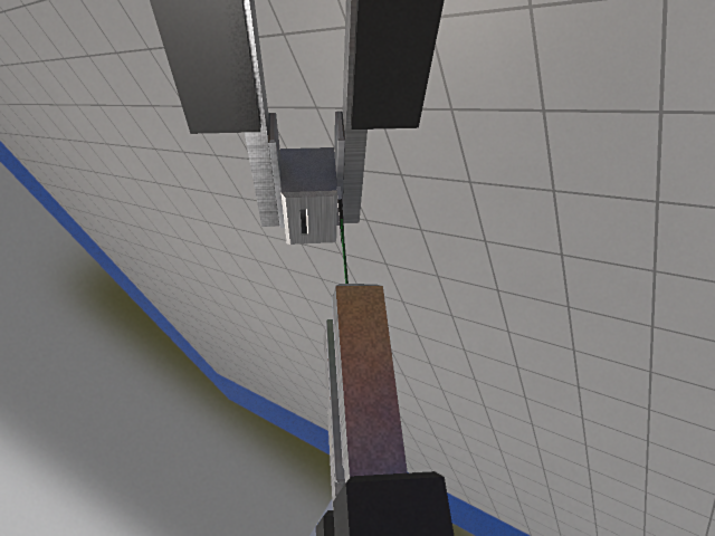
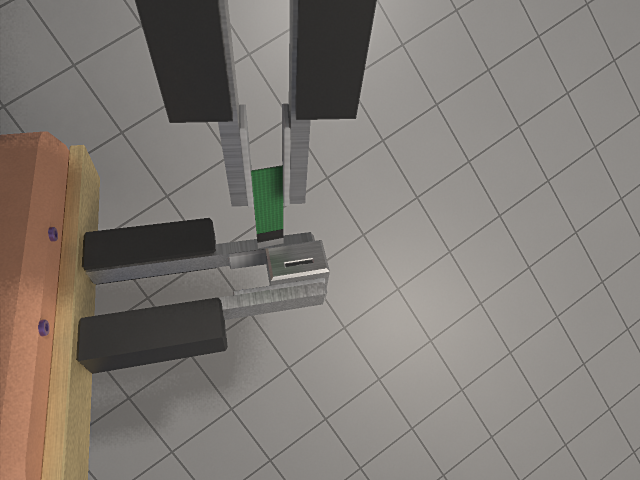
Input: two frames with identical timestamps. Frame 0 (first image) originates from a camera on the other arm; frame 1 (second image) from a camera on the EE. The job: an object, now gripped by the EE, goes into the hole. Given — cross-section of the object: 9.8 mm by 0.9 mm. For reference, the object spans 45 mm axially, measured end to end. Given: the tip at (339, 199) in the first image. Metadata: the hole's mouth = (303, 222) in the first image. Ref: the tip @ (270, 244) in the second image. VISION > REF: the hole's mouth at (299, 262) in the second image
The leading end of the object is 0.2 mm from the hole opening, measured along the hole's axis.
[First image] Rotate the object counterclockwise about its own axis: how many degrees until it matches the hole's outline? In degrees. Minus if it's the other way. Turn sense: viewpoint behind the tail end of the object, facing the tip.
-3

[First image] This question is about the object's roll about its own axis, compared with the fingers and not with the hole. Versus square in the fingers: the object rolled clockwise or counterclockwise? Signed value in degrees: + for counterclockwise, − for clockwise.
+10

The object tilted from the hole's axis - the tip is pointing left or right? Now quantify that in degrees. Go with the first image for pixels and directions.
0°

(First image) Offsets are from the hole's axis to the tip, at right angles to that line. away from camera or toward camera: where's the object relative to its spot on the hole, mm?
toward camera, 8.9 mm

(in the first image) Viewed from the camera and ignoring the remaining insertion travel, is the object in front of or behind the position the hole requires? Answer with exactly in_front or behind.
in_front

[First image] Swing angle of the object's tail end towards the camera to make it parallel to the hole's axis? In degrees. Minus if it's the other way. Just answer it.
0

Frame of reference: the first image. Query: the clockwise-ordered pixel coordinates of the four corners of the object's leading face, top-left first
(336, 186), (340, 186), (341, 211), (338, 211)

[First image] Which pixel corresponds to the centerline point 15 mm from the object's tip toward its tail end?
(343, 248)

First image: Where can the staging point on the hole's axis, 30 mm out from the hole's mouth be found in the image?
(307, 324)

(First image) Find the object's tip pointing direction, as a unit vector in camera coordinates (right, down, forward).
[-0.08, -0.83, 0.55]

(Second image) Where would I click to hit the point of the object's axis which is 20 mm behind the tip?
(269, 215)

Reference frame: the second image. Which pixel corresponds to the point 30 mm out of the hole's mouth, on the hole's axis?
(301, 217)

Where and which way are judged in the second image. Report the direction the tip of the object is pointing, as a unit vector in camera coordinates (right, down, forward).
[-0.06, 0.53, 0.84]

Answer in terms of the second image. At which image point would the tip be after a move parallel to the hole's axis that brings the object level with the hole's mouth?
(270, 245)

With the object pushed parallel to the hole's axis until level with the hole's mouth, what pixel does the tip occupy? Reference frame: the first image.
(339, 198)
